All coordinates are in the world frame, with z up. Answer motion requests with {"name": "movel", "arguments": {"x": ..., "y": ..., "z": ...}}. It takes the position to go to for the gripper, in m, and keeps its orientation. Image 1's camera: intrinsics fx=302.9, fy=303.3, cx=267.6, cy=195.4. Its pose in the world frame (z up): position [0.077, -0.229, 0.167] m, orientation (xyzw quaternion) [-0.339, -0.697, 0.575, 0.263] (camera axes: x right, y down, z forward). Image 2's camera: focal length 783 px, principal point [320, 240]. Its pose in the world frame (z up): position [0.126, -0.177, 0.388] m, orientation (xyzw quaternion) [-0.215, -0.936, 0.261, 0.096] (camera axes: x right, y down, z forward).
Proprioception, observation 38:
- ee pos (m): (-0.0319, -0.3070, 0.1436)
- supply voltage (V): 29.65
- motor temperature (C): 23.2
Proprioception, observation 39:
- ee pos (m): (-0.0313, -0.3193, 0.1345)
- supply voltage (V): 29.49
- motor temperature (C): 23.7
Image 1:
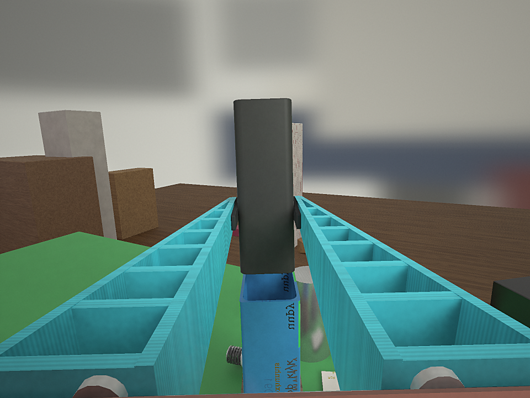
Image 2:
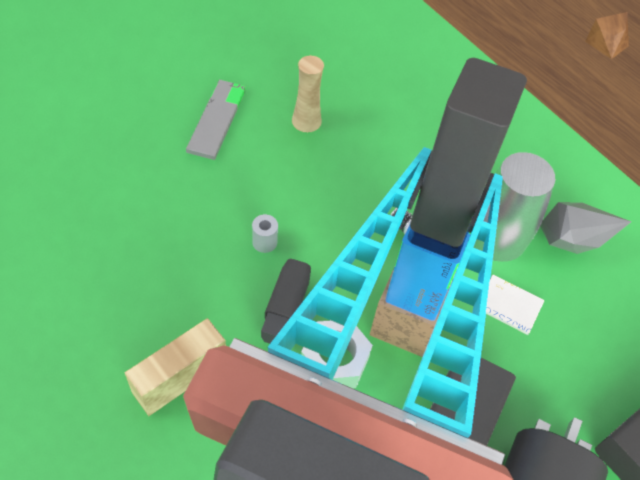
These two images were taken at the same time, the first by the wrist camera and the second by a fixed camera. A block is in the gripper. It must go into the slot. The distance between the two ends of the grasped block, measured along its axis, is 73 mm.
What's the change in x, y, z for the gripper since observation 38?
(0.0006, -0.0123, -0.0091)
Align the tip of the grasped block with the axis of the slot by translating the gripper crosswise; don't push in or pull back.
{"name": "movel", "arguments": {"x": -0.0342, "y": -0.3209, "z": 0.1345}}
